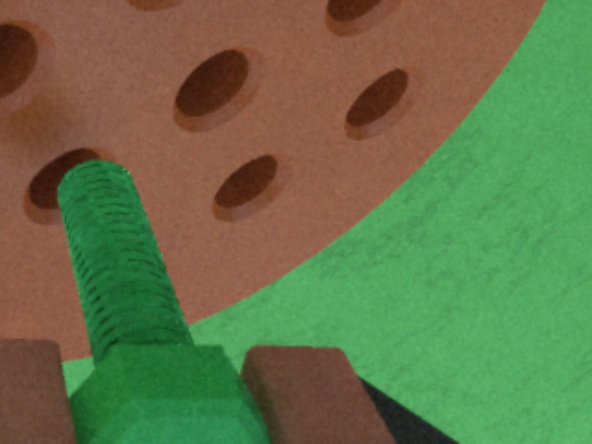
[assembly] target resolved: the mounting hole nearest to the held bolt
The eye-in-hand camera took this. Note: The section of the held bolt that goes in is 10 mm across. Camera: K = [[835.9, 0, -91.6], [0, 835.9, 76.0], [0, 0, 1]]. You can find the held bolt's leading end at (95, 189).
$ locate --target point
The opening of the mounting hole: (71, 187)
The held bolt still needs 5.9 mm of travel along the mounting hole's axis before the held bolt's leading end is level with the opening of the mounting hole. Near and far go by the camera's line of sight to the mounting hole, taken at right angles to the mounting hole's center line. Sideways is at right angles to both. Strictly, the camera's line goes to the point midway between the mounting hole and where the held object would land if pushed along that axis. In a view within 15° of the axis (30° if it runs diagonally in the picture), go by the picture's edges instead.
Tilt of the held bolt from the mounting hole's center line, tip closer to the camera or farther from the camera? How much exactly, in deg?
farther, 20 degrees
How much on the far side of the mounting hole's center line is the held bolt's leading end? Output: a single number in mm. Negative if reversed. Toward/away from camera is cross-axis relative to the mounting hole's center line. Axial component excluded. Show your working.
Tip at (95, 189), mounting hole at (71, 187)
Gap along the axis ≈ 5.9 mm
Pushed straight in, it lands at (73, 159)
Its miss has a component of 21.7 px closer to the camera
Scale that way ≈ 4.49 px/mm
Offset = 21.7 / 4.49 = 4.8 mm
=> -4.8
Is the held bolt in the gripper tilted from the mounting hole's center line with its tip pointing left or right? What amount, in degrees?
right, 12 degrees
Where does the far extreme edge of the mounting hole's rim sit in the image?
(85, 206)
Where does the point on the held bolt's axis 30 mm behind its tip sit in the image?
(149, 375)
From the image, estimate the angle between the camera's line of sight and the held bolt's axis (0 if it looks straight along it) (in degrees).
37 degrees
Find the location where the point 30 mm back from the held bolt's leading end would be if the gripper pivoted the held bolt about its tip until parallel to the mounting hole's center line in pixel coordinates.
(245, 394)
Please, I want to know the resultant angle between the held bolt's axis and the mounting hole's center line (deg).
23 degrees
